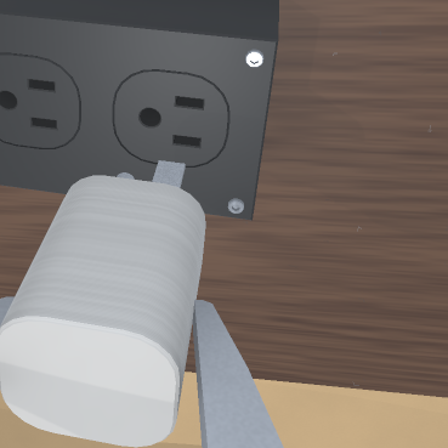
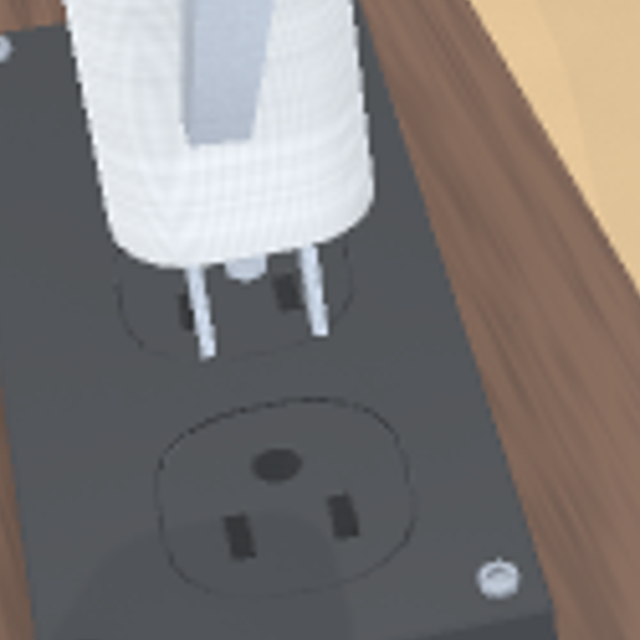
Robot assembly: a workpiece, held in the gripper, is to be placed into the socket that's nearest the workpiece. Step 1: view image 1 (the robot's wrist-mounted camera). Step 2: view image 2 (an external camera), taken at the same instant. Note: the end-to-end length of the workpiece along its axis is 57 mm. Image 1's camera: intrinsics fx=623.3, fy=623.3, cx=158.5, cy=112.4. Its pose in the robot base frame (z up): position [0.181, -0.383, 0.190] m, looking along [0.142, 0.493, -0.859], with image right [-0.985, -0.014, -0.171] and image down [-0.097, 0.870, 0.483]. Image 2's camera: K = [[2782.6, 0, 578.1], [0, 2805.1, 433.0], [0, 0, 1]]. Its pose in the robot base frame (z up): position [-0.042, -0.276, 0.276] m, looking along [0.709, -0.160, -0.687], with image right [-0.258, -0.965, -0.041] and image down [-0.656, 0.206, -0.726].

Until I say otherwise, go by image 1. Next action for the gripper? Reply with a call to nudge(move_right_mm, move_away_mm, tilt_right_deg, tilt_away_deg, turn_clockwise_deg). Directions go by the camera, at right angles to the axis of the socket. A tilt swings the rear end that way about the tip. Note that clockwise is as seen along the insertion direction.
nudge(0.2, 0.1, 0, 0, 0)
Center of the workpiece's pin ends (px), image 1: (149, 182)
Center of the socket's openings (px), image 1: (170, 120)
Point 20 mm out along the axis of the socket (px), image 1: (158, 158)
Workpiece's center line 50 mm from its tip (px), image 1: (96, 350)
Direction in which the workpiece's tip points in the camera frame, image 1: [0.17, -0.48, 0.86]
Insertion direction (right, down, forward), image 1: [0.17, -0.48, 0.86]
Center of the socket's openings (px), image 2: (284, 495)
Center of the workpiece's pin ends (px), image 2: (254, 301)
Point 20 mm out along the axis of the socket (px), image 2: (265, 373)
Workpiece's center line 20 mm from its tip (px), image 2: (232, 162)
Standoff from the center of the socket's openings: 30.8 mm
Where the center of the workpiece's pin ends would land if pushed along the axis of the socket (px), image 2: (285, 494)
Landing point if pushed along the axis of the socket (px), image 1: (169, 120)
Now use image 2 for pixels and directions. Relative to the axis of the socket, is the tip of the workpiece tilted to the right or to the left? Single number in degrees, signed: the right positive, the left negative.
0.0
